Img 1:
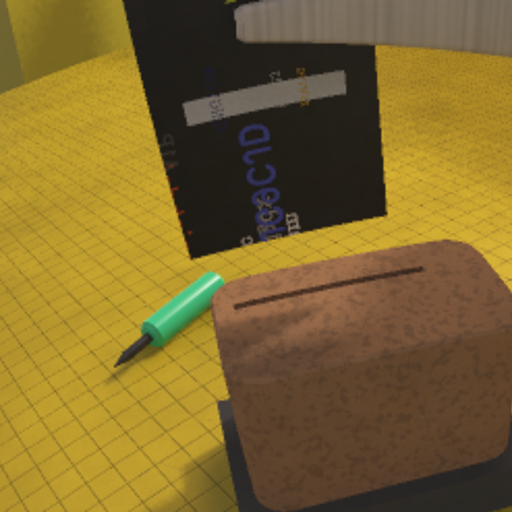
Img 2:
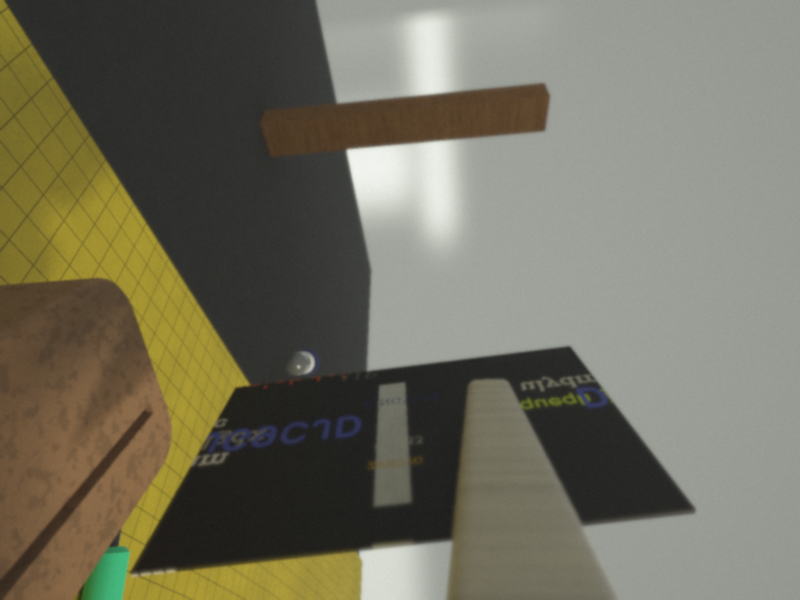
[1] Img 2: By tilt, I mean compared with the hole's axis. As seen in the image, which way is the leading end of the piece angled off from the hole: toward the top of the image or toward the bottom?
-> bottom

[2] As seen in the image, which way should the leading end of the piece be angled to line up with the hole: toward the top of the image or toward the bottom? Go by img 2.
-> top

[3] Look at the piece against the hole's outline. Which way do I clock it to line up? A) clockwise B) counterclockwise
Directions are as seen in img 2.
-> B

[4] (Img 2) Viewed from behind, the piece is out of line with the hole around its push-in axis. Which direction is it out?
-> Clockwise

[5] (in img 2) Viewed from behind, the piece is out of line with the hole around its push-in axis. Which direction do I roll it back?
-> Counterclockwise

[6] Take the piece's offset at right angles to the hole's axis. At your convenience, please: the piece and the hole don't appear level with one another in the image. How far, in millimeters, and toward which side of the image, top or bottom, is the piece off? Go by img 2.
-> Toward the top, 6.4 mm

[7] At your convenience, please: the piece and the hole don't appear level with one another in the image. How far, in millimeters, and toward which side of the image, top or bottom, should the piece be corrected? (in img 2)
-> Toward the bottom, 6.4 mm

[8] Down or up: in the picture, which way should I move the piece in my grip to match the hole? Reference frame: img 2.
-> down

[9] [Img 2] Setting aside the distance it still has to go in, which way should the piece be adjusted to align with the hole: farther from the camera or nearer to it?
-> Nearer

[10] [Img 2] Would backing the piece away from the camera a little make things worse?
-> Yes
